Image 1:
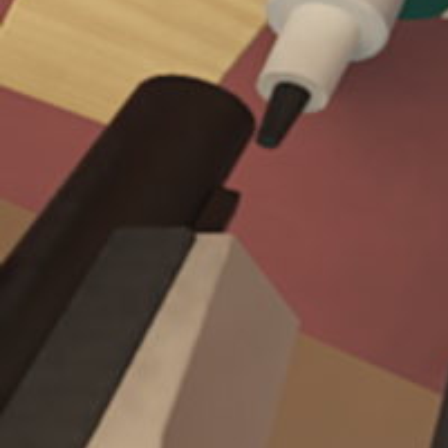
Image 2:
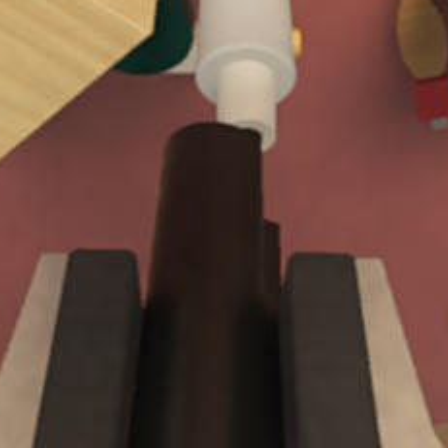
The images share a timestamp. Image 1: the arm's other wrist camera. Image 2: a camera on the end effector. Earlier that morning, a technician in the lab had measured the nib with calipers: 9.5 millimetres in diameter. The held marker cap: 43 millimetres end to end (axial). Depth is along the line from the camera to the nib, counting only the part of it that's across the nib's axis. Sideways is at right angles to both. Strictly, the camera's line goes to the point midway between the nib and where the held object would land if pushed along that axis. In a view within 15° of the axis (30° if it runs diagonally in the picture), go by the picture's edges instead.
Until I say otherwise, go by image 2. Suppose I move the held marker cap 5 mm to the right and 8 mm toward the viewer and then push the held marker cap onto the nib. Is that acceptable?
No. That move goes the wrong way. Swing the held marker cap's back end 2.3 degrees away from the viewer, pivoting on its leading end. Shift the held marker cap 5 mm to the right and 8 mm away from the viewer. Then guide it straight on.
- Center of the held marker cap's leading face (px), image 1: [197, 109]
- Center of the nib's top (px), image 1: [267, 142]
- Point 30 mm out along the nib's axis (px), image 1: [127, 419]
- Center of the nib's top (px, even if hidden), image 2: [247, 180]
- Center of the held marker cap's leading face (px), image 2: [213, 152]
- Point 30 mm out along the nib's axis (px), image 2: [252, 417]
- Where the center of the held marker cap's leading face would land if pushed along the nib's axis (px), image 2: [213, 147]
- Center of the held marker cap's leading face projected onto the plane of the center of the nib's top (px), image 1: [200, 104]

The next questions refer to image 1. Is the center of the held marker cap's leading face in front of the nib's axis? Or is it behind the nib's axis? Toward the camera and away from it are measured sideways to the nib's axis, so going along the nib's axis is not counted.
In front

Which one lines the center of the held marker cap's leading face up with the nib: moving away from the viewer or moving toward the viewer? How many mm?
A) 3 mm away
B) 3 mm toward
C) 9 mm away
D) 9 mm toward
A

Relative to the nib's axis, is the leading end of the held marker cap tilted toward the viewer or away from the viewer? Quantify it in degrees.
1.1 degrees away
